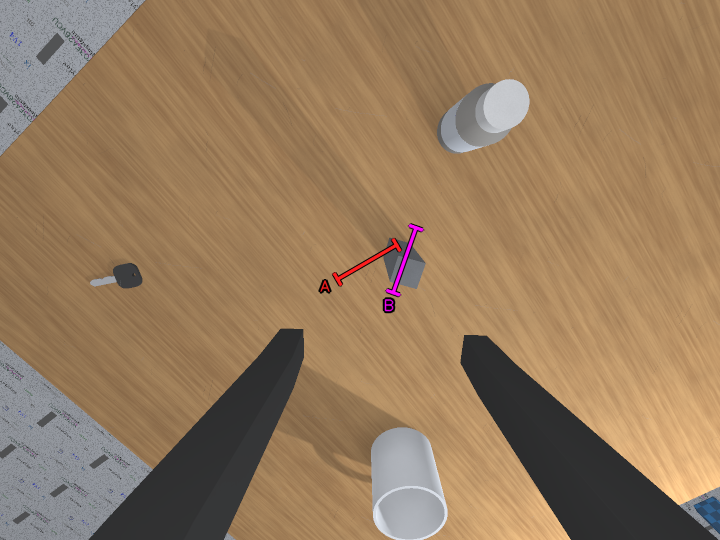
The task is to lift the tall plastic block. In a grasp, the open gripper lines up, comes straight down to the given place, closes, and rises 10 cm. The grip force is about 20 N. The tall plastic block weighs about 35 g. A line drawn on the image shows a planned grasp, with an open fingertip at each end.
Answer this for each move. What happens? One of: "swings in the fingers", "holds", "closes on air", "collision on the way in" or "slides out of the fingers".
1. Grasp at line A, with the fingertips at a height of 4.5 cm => collision on the way in
